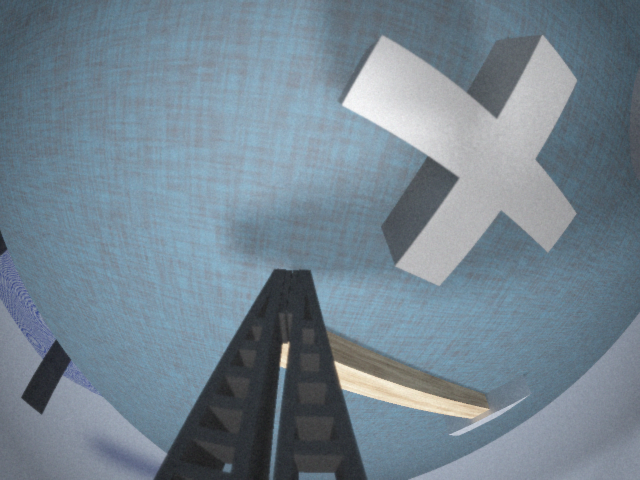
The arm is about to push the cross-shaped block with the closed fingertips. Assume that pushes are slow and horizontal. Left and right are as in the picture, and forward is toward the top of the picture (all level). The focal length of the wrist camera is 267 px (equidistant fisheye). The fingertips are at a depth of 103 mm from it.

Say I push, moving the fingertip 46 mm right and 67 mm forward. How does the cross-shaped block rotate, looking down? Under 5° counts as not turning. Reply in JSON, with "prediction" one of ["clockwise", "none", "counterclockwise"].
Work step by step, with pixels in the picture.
The push goes from [293, 285] to [439, 108].
In the picture, it goes mostly up.
The center of mass is at [479, 155]. Projected to the push's height, it's at [486, 159].
The push's line passes left of the center of mass.
Pushing up, left of the center of mass, turns it clockwise.
Answer: {"prediction": "clockwise"}

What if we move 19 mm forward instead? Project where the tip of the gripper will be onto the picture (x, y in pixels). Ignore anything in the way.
[290, 243]
